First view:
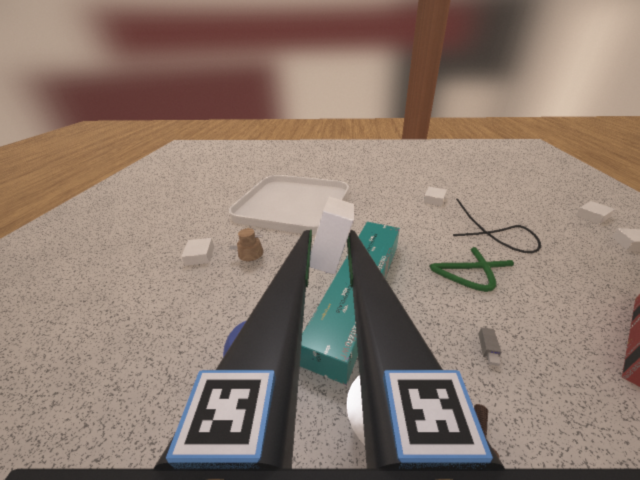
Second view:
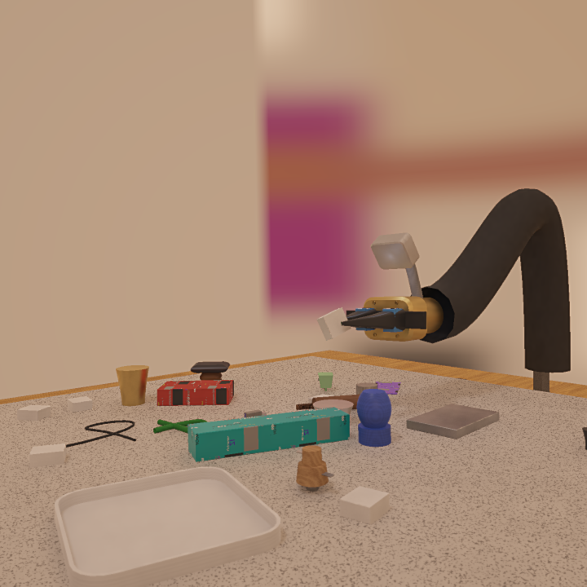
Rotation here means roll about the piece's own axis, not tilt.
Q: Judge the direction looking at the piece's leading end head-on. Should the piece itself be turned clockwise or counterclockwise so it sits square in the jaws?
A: clockwise
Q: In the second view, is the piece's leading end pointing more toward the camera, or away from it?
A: toward
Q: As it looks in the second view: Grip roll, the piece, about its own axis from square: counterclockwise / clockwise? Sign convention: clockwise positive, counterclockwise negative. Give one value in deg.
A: -16.6
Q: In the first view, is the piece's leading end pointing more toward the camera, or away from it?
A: away
